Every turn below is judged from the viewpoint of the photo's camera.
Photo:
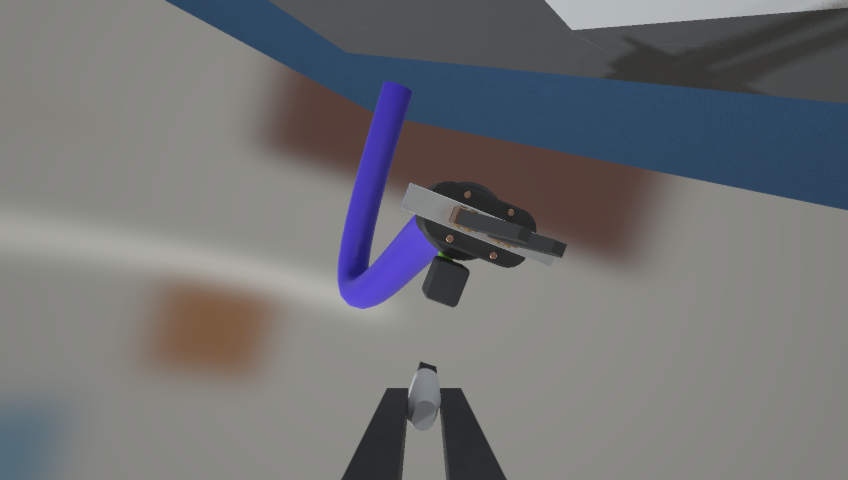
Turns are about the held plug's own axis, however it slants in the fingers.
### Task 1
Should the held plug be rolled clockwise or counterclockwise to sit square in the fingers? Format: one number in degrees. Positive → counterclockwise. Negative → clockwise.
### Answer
18

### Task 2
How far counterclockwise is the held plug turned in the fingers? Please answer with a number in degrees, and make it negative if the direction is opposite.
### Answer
-18
